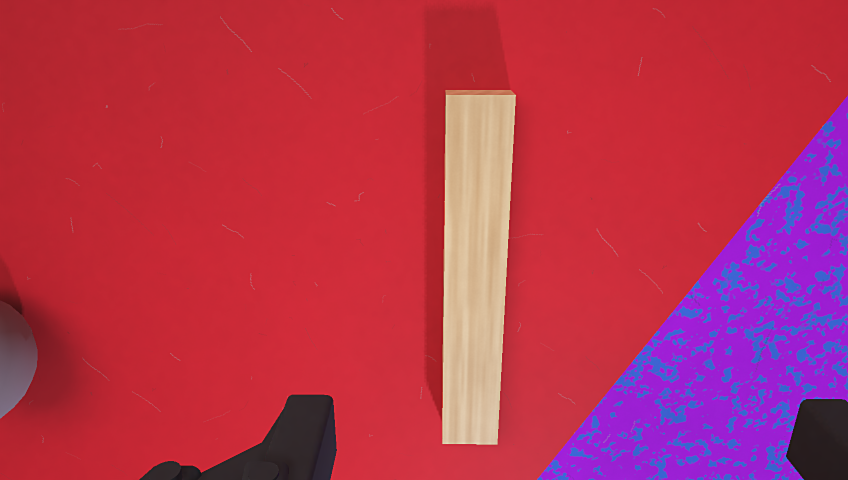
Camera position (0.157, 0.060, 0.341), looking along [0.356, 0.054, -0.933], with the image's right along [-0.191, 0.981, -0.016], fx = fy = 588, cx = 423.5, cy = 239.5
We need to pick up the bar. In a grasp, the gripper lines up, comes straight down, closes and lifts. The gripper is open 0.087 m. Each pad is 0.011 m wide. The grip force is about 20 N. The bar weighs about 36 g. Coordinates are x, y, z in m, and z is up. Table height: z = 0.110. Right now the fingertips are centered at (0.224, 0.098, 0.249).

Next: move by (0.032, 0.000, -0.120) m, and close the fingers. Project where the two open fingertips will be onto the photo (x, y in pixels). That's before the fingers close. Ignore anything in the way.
(371, 293) and (588, 295)

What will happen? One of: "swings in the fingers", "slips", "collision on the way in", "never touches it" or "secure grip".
never touches it

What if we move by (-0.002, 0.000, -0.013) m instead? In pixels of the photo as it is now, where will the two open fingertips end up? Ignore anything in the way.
(346, 378) and (761, 381)

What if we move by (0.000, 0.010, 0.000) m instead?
(388, 433) and (842, 437)

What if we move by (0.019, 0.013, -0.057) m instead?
(400, 358) and (696, 360)

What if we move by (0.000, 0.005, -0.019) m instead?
(371, 372) and (764, 375)

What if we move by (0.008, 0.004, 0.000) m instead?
(352, 461) and (795, 466)

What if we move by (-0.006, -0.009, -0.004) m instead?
(299, 379) and (748, 383)

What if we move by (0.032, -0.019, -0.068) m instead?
(294, 356) and (568, 358)
